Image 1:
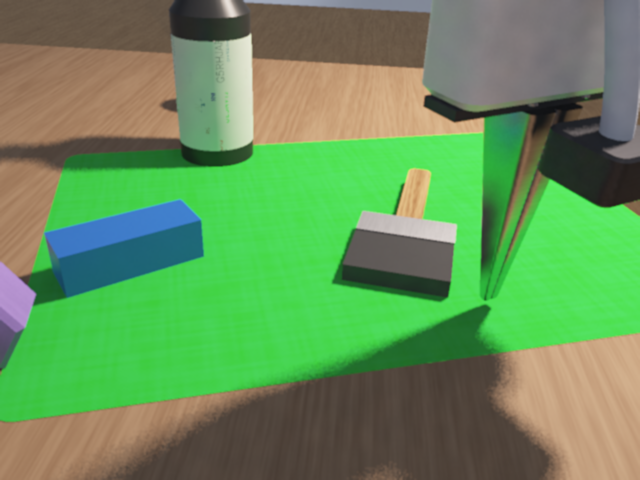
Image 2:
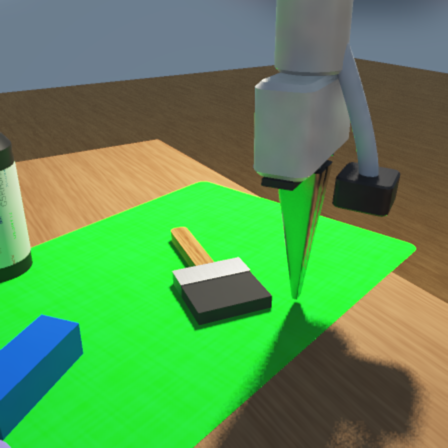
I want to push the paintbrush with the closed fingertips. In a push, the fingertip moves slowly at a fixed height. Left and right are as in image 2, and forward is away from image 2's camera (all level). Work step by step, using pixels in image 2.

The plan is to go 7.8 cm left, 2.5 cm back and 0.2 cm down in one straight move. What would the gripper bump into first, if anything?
Path of the gripper's tip: (296, 296) to (205, 315)
Height above the table: 0.6 cm to 0.4 cm
After 1.8 cm, a finger hits the paintbrush at (272, 295).
Answer: The paintbrush
